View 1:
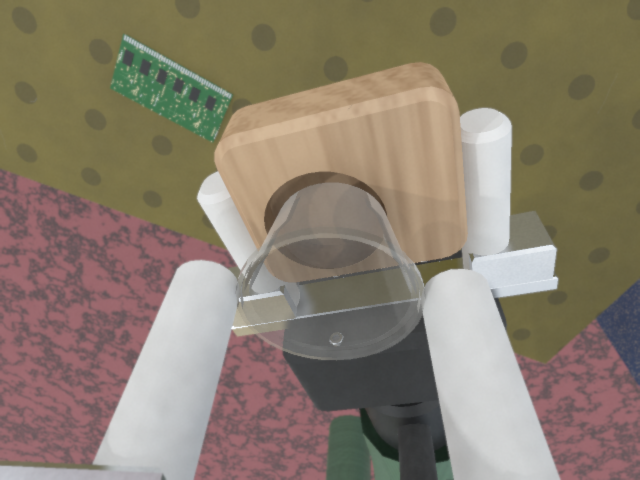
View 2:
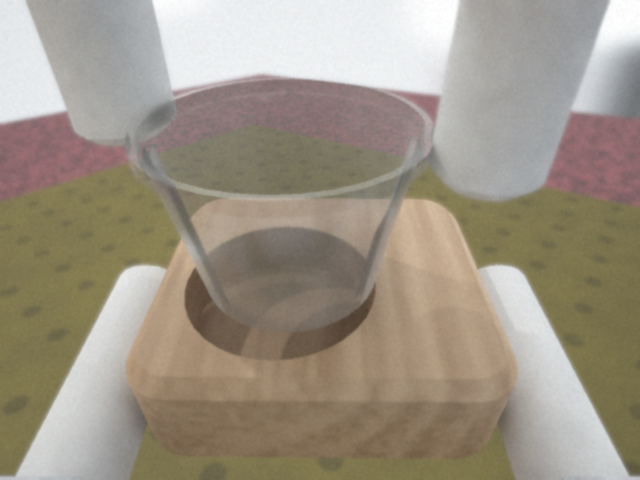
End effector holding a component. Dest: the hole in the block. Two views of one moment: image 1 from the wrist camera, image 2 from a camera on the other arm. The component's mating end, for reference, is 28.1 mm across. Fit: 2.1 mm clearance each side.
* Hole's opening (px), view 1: [325, 224]
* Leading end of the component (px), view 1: [332, 229]
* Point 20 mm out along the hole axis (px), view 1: [322, 280]
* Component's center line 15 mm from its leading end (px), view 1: [330, 270]
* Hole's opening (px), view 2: [281, 281]
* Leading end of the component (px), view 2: [292, 266]
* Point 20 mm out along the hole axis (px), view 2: [272, 179]
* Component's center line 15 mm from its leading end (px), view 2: [287, 189]
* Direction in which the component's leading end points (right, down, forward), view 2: [0.00, 0.80, 0.60]
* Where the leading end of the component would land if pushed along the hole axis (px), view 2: [292, 279]
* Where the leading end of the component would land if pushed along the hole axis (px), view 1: [332, 222]

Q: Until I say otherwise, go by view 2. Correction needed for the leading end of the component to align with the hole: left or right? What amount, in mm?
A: 2.0 mm left

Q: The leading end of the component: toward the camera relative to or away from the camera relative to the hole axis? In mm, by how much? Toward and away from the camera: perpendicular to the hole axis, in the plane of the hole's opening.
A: 0.2 mm away
